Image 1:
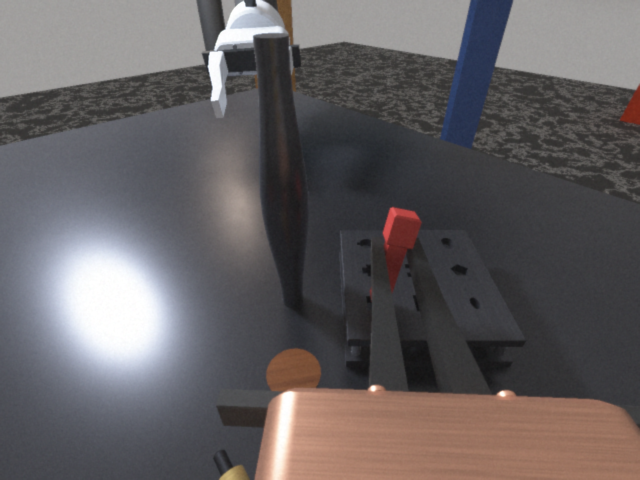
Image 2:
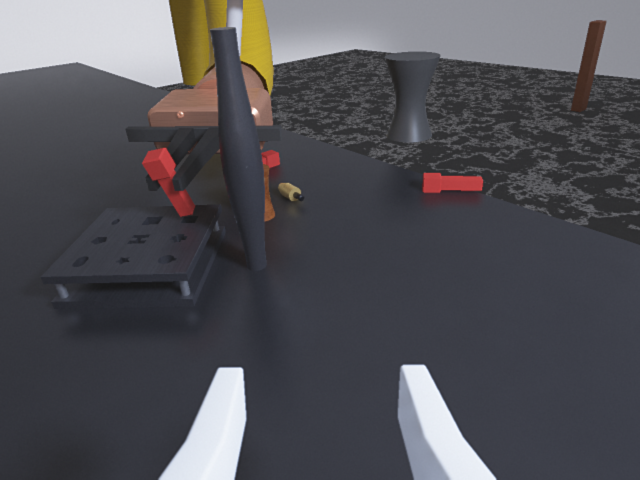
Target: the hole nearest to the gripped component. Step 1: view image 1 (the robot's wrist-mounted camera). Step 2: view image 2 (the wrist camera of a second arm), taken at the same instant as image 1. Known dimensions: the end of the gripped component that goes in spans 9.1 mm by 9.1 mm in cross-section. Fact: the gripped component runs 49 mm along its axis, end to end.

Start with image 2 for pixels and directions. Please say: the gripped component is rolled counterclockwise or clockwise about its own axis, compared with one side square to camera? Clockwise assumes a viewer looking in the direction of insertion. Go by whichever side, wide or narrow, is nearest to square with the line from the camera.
clockwise

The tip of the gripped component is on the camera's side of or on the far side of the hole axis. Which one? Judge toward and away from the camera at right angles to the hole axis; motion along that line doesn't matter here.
far side

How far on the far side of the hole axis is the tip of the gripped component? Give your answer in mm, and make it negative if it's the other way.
+2

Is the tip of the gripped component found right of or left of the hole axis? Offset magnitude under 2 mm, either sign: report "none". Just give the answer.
none

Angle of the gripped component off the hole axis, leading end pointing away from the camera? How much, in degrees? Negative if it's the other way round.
+9
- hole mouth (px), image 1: (376, 303)
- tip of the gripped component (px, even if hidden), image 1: (378, 298)
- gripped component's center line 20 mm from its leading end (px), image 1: (388, 266)
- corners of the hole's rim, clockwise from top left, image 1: (365, 295), (384, 295), (387, 310), (367, 310)
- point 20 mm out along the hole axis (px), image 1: (380, 277)
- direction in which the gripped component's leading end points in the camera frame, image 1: [-0.19, 0.89, 0.41]
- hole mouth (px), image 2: (189, 219)
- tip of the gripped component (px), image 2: (188, 211)
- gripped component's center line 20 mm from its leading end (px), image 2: (175, 190)
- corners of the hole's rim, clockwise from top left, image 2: (184, 216), (198, 215), (194, 222), (180, 223)
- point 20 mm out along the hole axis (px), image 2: (184, 193)
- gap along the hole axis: 5 mm
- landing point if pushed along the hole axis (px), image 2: (189, 218)
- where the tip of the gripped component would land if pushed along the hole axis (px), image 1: (377, 305)

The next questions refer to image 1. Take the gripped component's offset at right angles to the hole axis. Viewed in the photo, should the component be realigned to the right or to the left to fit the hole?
Left

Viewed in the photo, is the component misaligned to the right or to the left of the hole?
Right
